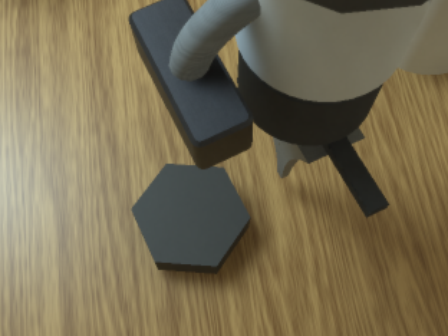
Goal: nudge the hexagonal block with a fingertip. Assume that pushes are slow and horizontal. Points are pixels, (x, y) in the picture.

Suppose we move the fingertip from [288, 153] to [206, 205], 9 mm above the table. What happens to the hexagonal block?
It slides along with almost no turn.
